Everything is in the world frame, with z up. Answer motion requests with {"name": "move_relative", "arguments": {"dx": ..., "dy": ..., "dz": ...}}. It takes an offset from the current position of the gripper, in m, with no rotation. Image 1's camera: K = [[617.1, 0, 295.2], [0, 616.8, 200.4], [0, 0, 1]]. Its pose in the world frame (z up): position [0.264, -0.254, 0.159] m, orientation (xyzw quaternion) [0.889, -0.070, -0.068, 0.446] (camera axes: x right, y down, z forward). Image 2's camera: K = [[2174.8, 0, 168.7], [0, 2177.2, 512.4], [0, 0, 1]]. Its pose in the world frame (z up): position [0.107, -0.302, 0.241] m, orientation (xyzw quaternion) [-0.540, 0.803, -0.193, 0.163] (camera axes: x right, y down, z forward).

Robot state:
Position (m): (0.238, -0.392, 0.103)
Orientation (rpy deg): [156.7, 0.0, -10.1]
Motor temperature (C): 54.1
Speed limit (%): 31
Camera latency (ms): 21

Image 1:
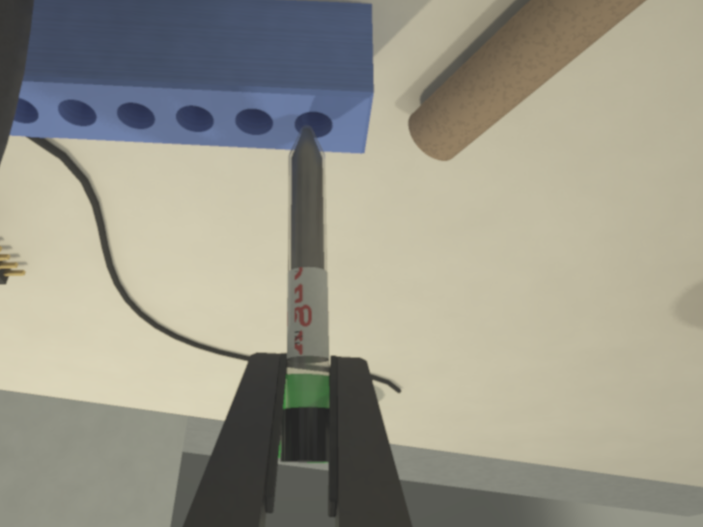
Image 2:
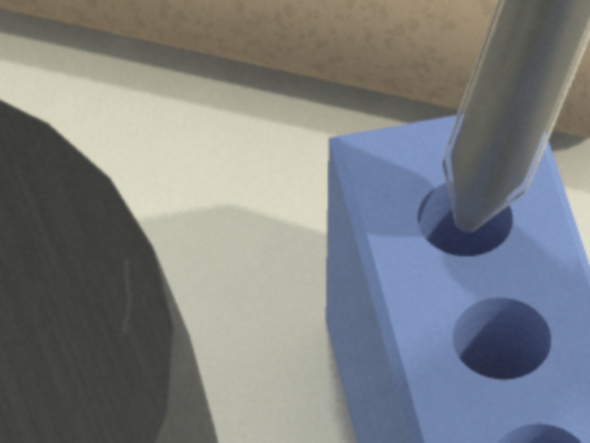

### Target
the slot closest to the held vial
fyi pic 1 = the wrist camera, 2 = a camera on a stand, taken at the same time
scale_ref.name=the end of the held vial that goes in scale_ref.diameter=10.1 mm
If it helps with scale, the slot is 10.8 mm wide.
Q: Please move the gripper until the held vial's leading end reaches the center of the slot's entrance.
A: {"name": "move_relative", "arguments": {"dx": 0.002, "dy": -0.001, "dz": -0.001}}
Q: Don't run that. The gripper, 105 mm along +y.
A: {"name": "move_relative", "arguments": {"dx": 0.000, "dy": 0.105, "dz": 0.000}}
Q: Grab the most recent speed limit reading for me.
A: 31%
